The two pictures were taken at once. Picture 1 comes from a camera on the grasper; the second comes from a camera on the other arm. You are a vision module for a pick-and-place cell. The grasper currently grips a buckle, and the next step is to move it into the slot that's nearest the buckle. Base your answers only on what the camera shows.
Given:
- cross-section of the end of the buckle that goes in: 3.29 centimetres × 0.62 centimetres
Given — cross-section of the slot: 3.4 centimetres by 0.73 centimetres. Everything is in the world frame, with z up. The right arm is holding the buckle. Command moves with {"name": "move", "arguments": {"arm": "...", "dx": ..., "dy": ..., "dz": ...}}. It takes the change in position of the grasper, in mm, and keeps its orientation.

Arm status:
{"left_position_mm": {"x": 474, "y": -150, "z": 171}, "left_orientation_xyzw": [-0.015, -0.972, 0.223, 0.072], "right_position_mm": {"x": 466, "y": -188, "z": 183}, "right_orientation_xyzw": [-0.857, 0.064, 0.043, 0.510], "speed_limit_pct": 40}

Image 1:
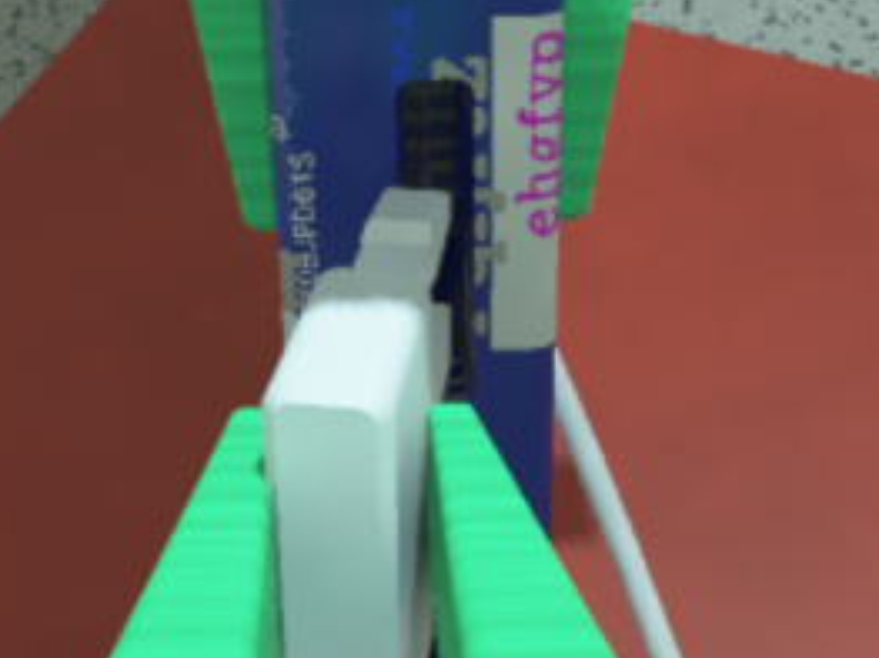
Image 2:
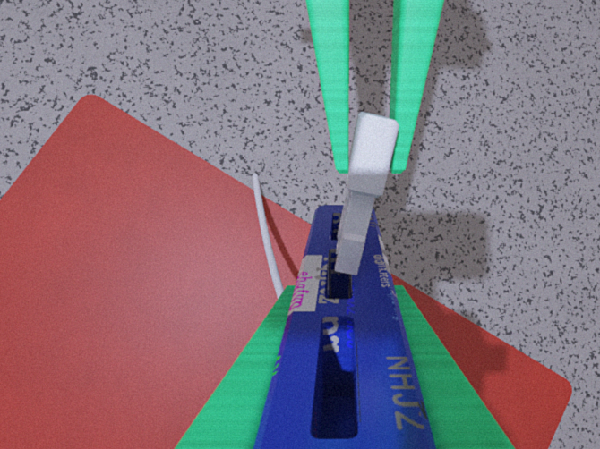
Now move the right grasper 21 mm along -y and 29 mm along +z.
{"name": "move", "arguments": {"arm": "right", "dx": 0, "dy": -21, "dz": 29}}
